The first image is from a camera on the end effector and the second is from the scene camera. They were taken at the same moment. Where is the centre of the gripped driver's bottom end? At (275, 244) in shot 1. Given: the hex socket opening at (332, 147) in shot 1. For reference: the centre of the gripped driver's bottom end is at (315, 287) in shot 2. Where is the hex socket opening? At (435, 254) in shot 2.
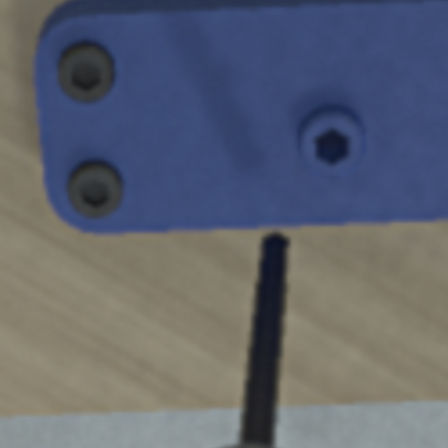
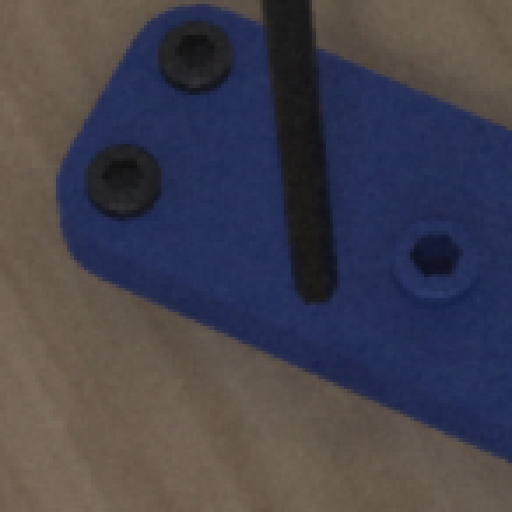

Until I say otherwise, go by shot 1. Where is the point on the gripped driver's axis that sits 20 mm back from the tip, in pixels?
(266, 333)
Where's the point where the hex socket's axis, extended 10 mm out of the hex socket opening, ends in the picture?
(335, 187)
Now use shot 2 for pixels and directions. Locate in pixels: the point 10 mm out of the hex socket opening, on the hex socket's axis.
(439, 195)
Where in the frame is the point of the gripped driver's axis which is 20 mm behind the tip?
(302, 158)
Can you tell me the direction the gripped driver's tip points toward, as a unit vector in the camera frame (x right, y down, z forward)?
[0.08, 0.52, 0.85]
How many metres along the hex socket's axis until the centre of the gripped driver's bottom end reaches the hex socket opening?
0.0043 m
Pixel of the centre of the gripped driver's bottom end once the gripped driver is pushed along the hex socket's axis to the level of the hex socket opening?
(315, 312)
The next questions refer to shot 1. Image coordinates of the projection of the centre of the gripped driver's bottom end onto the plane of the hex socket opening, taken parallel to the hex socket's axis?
(274, 226)
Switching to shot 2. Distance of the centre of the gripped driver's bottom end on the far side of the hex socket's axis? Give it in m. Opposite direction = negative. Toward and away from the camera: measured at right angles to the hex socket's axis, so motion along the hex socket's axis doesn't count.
-0.0054
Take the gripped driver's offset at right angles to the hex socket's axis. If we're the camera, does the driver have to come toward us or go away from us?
away from us
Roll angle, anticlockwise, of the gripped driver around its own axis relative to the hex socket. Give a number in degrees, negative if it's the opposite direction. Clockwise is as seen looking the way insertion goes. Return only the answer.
-3
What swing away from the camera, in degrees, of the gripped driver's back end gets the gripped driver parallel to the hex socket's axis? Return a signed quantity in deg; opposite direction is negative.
-1
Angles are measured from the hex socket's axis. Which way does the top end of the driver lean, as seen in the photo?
Left
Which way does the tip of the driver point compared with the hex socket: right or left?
Right
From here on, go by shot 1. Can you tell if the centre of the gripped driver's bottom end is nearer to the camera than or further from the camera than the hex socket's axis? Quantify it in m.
0.0083 m further
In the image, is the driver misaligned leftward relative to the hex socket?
Yes
